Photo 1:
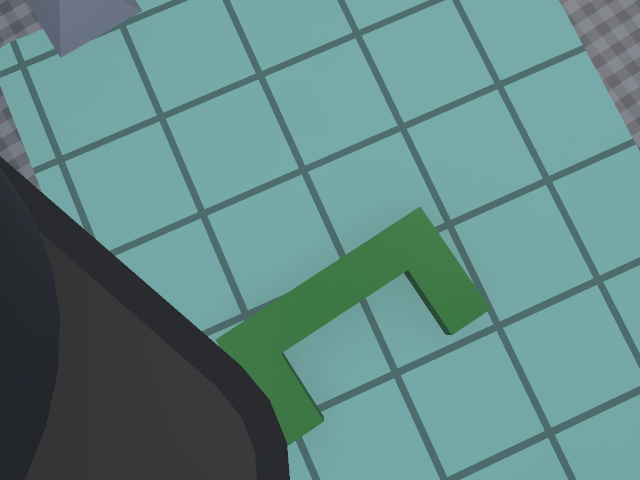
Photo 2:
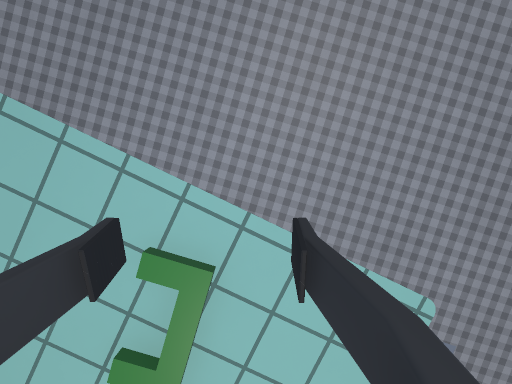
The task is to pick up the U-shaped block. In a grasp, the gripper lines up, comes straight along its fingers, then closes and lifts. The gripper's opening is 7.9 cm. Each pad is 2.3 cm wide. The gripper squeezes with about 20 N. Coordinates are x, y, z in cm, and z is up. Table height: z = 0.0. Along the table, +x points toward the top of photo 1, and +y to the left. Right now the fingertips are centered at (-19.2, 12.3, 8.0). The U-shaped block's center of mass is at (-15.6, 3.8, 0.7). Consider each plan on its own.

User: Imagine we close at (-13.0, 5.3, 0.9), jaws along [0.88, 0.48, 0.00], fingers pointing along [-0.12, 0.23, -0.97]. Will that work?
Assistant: Yes.

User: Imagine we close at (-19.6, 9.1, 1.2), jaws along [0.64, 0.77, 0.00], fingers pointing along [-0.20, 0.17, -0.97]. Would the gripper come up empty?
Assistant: Yes

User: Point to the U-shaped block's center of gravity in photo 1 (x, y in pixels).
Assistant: (344, 312)
